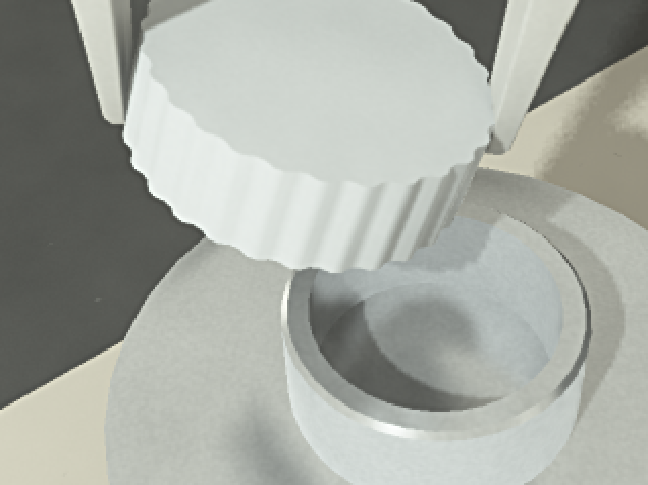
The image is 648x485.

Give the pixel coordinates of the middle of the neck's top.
(434, 305)
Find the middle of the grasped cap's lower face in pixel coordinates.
(295, 144)
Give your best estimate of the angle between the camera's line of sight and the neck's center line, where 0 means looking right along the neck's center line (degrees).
39°
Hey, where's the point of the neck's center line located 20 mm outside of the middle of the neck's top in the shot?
(437, 190)
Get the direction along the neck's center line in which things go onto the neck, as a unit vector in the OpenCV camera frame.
[0.06, 0.72, 0.69]
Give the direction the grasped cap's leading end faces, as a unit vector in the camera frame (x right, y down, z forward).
[-0.24, 0.74, 0.63]
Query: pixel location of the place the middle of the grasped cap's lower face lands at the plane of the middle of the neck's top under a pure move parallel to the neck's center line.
(302, 228)
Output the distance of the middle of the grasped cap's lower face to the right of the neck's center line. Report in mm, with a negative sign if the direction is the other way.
-16.4
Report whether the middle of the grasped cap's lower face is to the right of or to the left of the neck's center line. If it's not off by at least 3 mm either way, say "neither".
Left
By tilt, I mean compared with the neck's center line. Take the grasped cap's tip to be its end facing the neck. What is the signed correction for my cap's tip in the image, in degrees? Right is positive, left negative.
17°
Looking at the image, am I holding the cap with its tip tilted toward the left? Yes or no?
Yes
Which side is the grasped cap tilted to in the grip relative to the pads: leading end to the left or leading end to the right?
Left
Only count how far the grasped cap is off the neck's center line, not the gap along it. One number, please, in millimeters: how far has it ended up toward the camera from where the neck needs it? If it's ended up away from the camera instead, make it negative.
-13.6 mm
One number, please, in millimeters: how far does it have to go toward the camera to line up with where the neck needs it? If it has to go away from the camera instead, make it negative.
+13.6 mm
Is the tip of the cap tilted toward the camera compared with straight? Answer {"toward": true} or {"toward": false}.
{"toward": true}
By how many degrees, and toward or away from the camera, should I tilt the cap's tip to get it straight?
3 degrees, away from the camera.
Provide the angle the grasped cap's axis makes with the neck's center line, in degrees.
17°
